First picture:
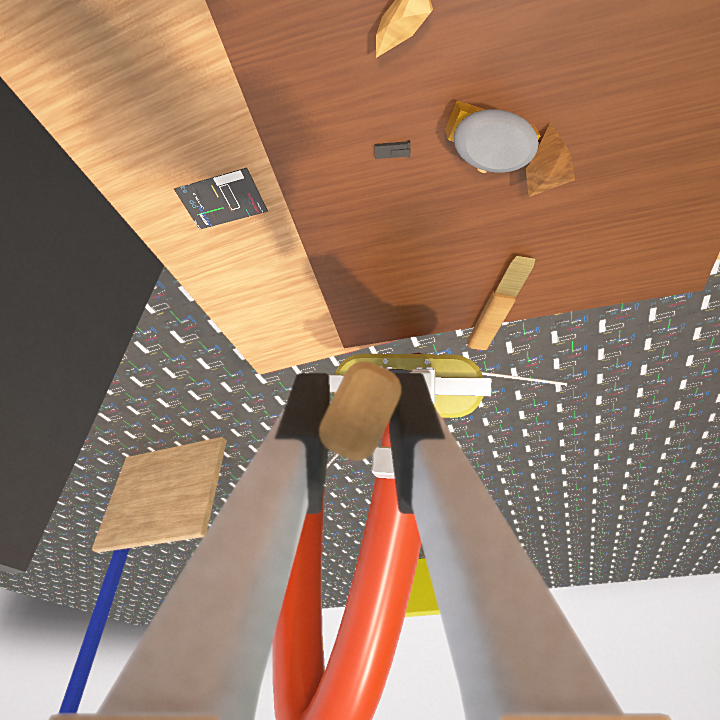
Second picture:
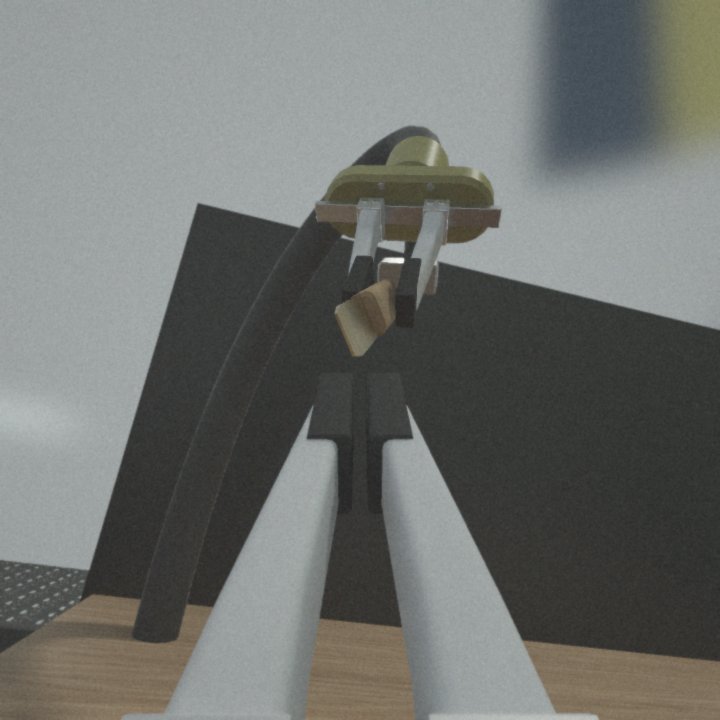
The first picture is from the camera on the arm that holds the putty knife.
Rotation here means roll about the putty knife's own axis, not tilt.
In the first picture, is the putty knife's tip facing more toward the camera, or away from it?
away
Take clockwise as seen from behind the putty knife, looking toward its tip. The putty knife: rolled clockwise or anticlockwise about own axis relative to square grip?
clockwise
